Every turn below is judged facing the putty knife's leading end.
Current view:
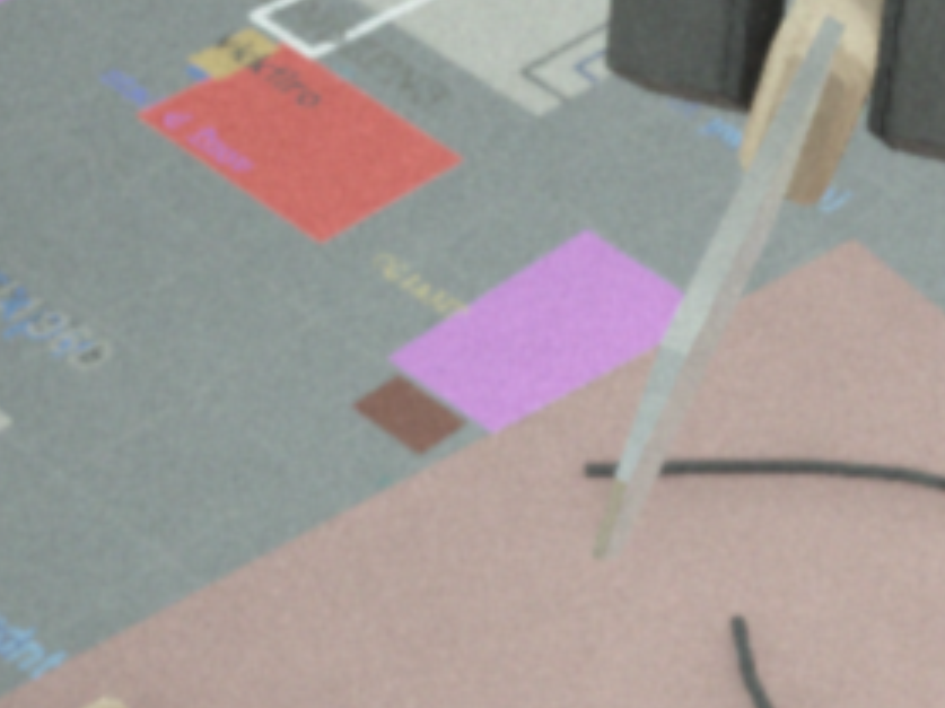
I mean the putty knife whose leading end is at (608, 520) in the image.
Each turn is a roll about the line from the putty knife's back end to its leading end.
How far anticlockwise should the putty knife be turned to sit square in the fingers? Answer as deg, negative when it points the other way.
19

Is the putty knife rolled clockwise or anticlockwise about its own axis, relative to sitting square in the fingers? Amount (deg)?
19 degrees clockwise

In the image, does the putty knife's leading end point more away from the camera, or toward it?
toward
